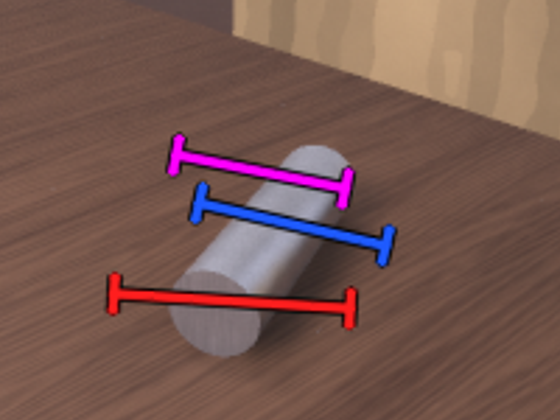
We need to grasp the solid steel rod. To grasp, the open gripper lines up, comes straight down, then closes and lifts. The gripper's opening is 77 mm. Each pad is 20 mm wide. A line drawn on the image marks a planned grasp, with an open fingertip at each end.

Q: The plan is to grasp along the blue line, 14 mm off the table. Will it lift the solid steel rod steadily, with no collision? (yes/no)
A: yes
